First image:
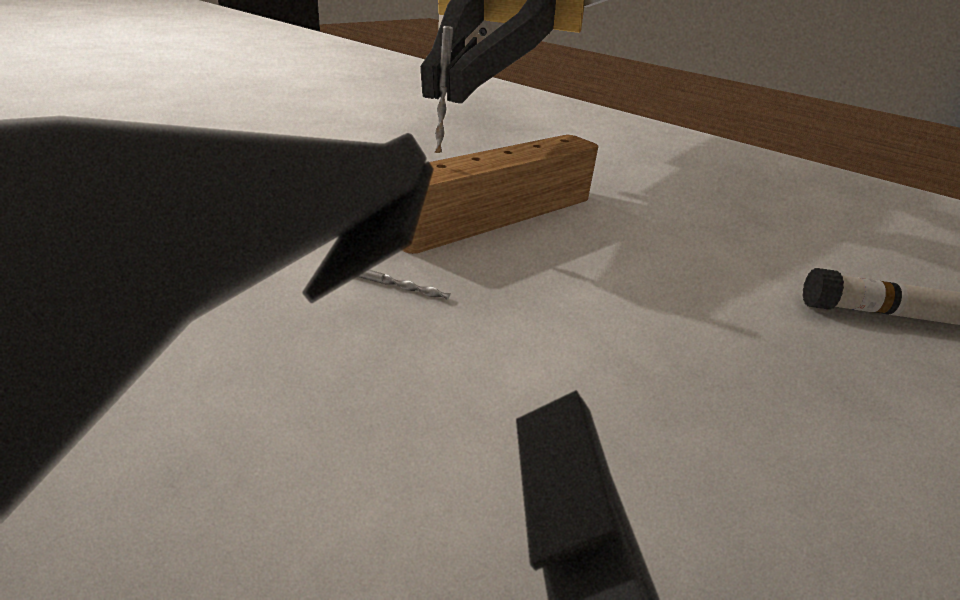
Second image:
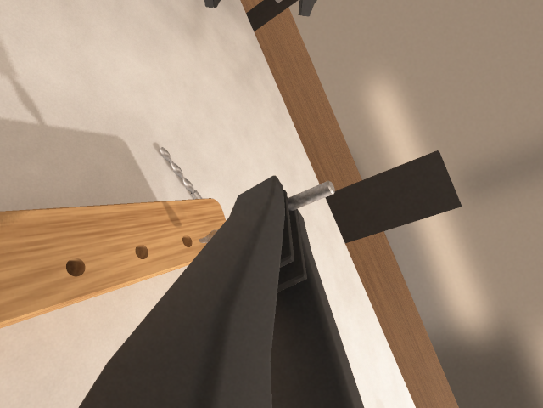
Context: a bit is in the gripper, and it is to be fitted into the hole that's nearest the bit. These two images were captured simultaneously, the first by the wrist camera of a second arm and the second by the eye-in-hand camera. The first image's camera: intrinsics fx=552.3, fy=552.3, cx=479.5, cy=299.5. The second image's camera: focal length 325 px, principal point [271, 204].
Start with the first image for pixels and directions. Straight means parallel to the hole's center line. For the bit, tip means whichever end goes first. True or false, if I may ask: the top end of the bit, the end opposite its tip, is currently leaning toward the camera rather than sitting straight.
False
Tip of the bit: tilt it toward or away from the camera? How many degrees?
Away, 1.6°
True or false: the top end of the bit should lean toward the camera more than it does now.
True
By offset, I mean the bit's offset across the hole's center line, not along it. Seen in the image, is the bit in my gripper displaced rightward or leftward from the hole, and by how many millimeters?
Leftward, 1.9 mm
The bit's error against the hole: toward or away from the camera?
Away
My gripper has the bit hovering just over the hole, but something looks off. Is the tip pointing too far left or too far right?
Too far left.
